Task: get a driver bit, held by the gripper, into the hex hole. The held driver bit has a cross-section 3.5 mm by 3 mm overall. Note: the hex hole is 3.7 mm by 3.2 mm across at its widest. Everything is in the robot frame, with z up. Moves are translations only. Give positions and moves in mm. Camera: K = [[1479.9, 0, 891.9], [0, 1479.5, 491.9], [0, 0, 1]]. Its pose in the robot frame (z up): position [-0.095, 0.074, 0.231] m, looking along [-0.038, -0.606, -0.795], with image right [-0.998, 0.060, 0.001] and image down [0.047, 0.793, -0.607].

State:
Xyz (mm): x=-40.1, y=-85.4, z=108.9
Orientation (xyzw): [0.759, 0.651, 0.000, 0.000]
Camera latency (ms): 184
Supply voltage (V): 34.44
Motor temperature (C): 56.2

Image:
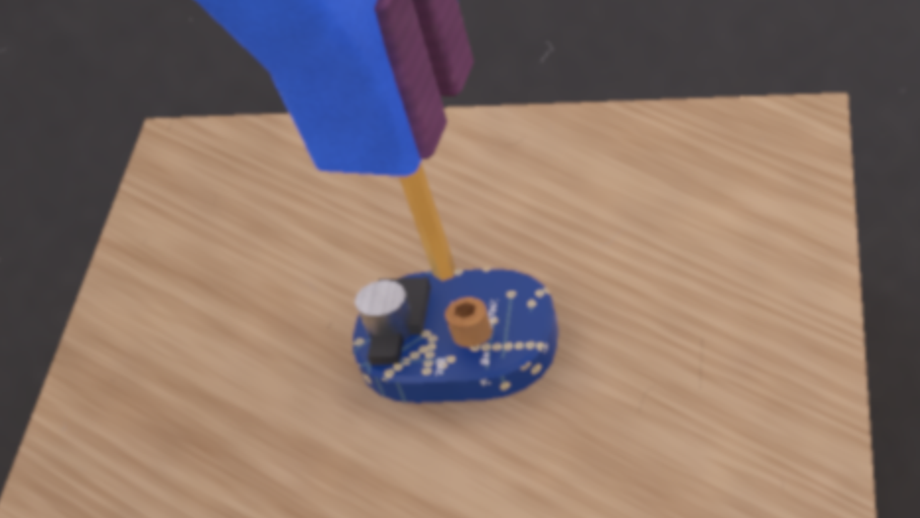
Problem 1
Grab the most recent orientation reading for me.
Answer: [0.759, 0.651, 0.000, 0.000]
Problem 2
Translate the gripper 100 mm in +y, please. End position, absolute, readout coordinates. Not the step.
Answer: x=-40.1, y=14.6, z=108.9
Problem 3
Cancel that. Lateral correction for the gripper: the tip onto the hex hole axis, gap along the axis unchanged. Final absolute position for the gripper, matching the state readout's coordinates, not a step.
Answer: x=-40.2, y=-88.6, z=108.9
